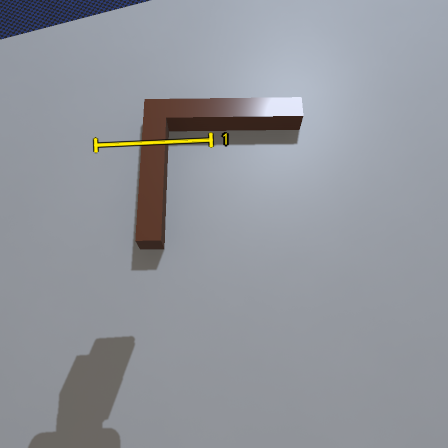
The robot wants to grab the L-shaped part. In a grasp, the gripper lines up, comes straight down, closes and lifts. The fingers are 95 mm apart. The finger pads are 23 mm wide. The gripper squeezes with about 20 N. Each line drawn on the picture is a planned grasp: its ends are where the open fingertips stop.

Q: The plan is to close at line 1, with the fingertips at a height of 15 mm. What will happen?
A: It's held firmly, and lifts cleanly.
